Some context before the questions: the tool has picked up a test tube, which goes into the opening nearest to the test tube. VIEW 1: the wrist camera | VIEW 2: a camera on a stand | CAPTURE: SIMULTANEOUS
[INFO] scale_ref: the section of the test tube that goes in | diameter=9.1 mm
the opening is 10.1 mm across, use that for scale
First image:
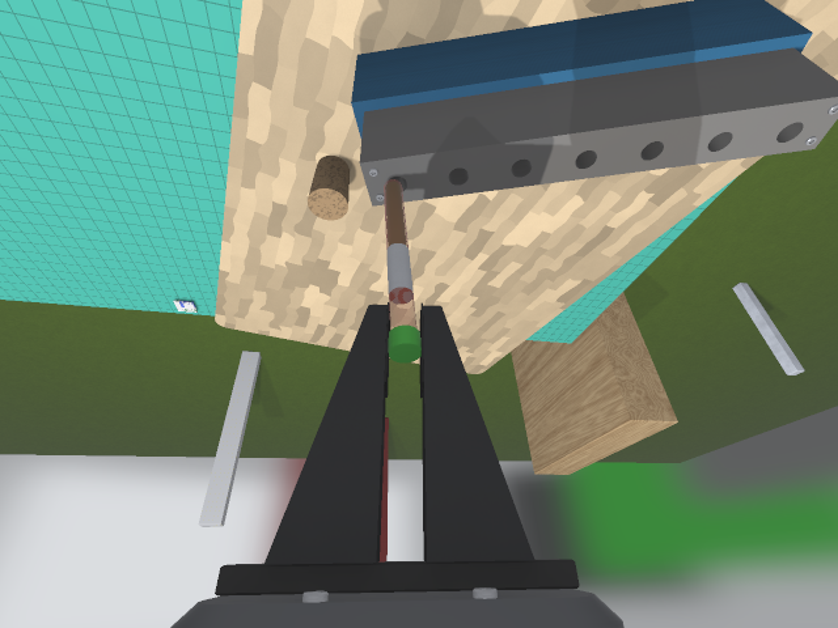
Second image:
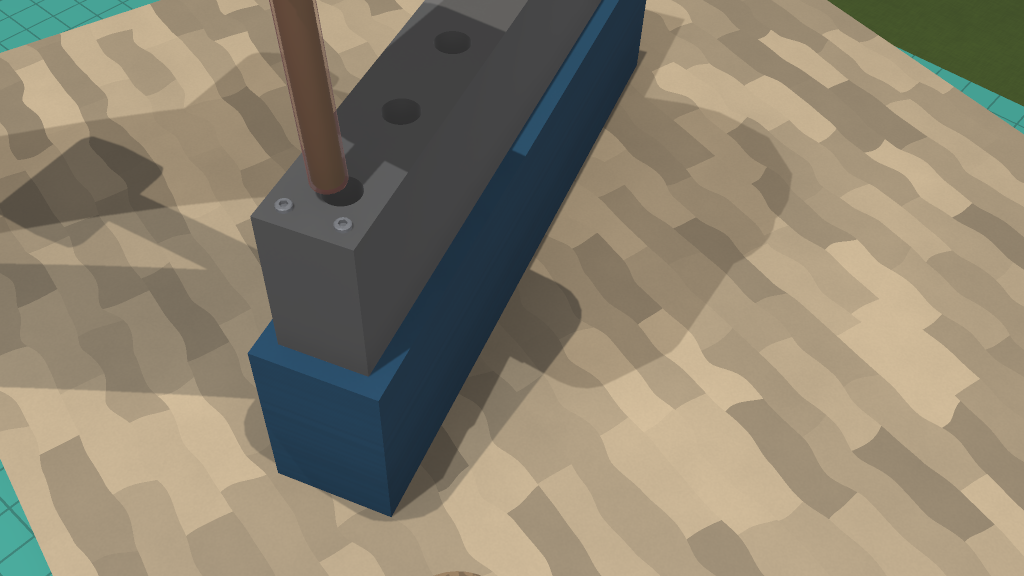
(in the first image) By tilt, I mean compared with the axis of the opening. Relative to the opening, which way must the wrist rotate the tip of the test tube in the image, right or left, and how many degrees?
Right, 3 degrees

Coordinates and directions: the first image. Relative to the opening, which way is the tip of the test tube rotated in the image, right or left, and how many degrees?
Left, 3 degrees

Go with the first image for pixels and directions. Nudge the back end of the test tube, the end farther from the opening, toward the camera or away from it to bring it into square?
Away from it

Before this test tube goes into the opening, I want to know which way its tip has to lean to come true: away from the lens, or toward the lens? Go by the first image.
Toward the lens

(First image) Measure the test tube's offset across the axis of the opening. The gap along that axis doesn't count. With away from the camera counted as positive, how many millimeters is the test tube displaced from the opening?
-1.5 mm

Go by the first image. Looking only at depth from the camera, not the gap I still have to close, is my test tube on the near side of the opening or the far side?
It's on the near side.
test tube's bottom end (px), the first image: (392, 186)
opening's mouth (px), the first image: (397, 185)
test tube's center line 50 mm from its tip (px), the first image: (397, 251)
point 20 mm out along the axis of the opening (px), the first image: (397, 211)
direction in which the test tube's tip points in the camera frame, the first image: [-0.09, -0.75, 0.66]
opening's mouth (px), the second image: (342, 191)
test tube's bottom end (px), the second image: (329, 183)
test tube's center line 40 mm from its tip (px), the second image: (297, 26)
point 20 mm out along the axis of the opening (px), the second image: (333, 124)
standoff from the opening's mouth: 3.4 mm
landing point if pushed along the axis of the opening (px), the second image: (330, 194)
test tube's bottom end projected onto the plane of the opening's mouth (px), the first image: (392, 182)

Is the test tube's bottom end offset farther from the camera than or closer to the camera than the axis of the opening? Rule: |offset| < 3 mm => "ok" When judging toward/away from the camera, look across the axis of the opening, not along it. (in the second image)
ok

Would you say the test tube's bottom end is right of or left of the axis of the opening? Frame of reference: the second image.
left

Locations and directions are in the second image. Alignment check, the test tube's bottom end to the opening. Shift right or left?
right
